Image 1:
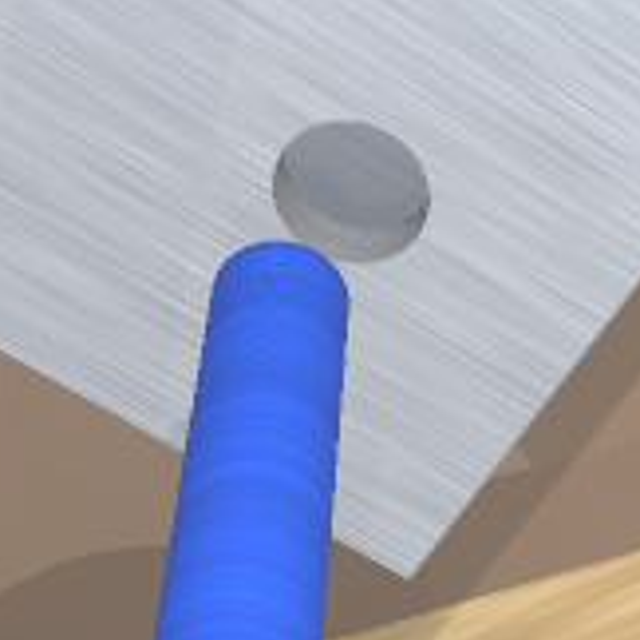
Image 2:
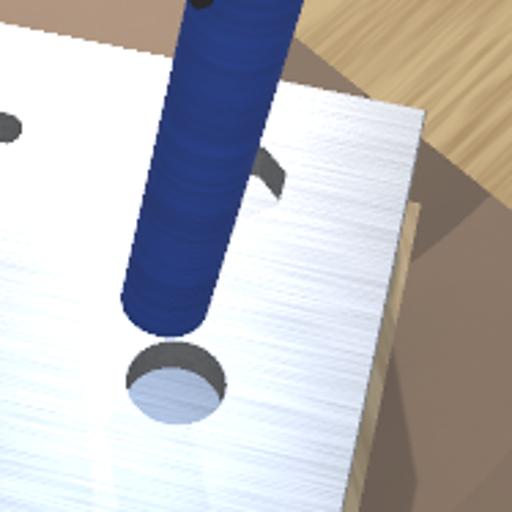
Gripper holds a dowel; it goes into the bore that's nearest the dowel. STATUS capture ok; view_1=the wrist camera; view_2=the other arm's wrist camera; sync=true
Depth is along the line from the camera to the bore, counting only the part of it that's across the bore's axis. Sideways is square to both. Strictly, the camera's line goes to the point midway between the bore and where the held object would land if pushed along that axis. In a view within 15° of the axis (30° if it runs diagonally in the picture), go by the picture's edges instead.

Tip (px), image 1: (280, 300)
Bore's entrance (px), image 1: (351, 193)
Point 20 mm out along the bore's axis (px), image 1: (320, 295)
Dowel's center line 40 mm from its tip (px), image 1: (247, 568)
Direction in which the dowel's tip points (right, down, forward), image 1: [-0.10, -0.59, 0.80]
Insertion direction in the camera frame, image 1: [0.00, -0.57, 0.82]
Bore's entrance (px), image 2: (176, 382)
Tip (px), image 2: (164, 301)
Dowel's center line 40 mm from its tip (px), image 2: (222, 82)
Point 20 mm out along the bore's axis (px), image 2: (186, 299)
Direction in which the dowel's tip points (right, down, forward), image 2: [-0.11, 0.49, 0.86]
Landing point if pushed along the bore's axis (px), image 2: (155, 388)
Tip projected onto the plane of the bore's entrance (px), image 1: (316, 192)
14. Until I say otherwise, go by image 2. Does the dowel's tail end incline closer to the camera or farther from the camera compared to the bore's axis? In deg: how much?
Farther, 1°
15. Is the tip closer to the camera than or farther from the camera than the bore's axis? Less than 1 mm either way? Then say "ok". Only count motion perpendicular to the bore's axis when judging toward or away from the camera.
Closer
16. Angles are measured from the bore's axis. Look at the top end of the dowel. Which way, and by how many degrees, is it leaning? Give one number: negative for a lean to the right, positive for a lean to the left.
-5°
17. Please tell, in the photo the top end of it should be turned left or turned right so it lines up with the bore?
left
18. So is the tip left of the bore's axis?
Yes
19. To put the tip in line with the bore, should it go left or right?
Right
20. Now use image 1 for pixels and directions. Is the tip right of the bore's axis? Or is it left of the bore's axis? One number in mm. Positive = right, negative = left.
-3.1
